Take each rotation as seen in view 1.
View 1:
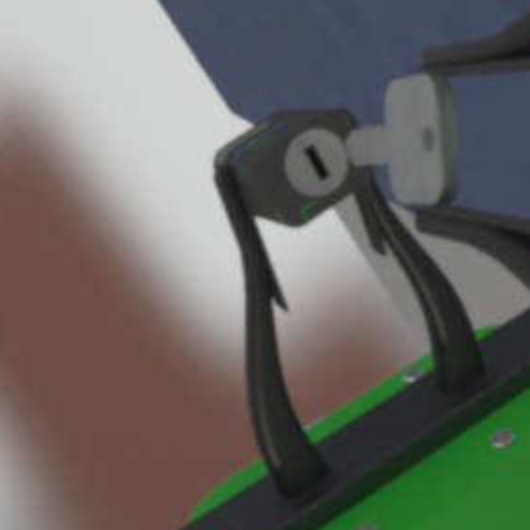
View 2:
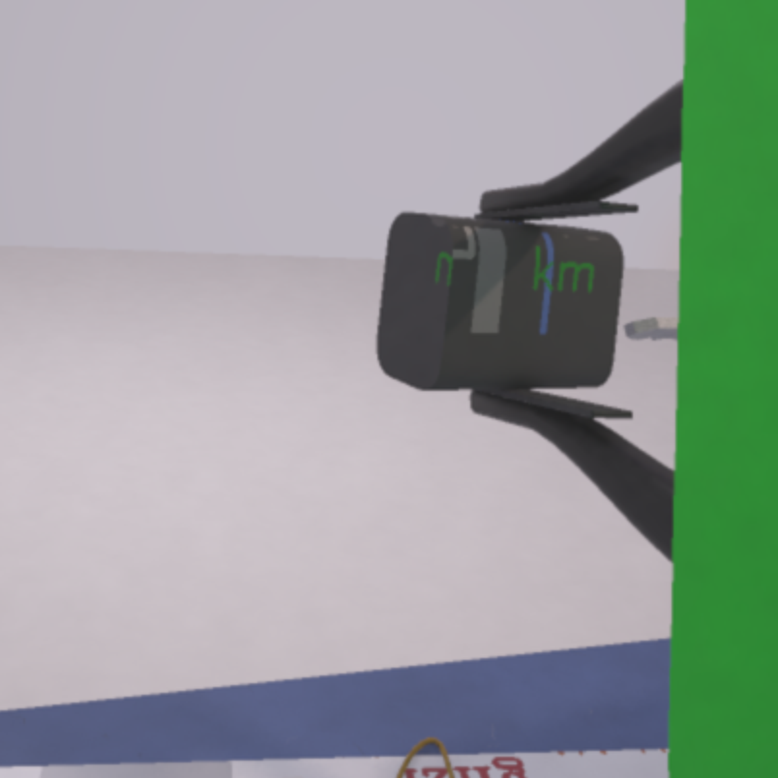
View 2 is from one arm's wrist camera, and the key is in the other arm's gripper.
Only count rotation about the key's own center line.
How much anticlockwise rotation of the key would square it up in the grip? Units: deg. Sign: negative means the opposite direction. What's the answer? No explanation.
-6
